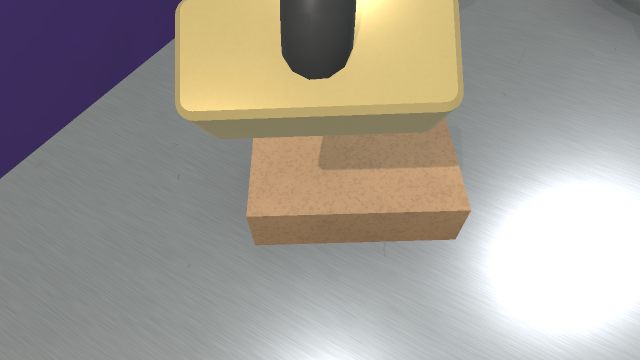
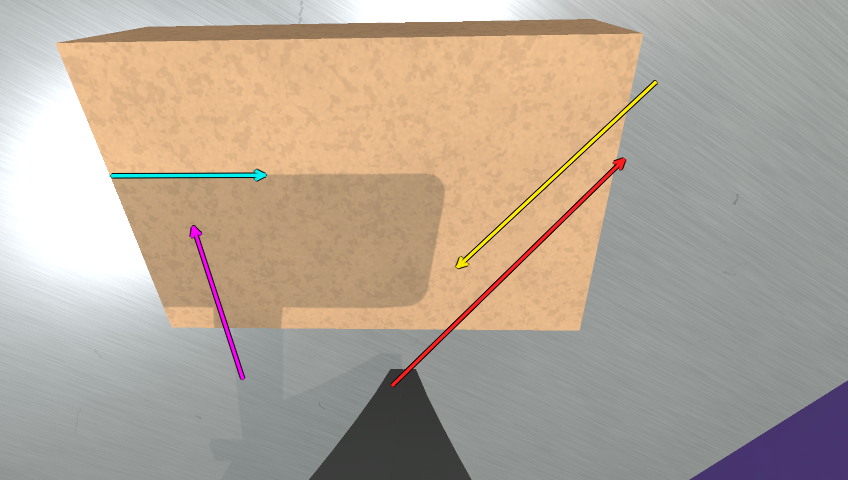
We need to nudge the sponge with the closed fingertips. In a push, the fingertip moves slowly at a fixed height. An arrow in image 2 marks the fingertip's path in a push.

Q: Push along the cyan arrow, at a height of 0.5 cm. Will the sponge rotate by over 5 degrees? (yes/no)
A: no
